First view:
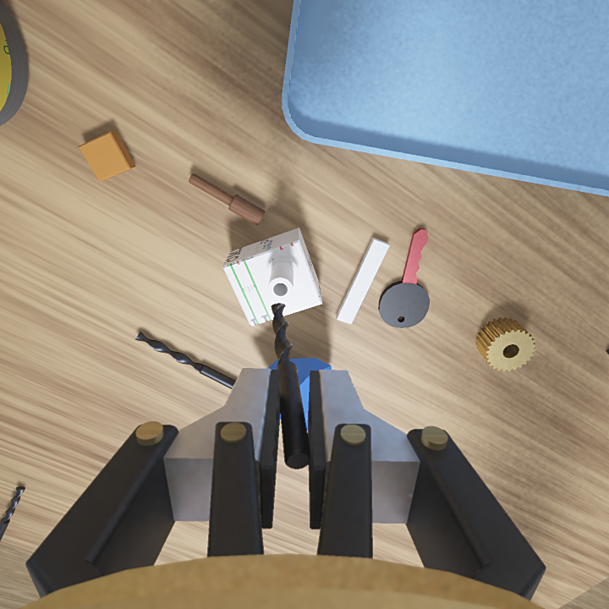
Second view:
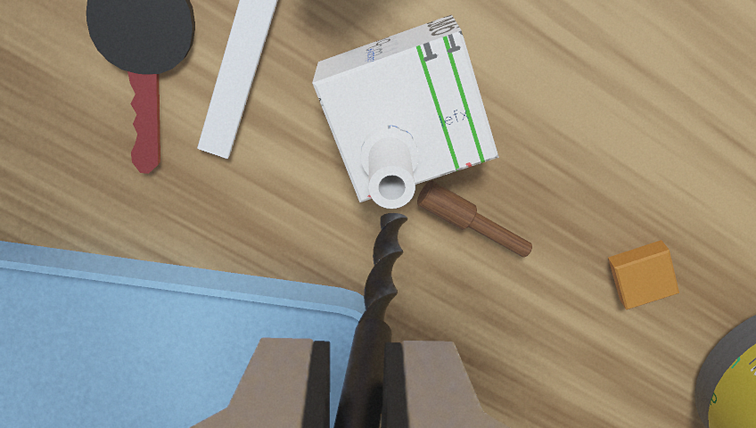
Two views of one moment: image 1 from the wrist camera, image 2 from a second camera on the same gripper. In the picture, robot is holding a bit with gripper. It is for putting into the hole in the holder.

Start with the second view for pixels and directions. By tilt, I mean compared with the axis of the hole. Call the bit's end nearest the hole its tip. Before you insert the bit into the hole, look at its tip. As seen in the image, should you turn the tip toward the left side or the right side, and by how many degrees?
The left side, 6.3 degrees
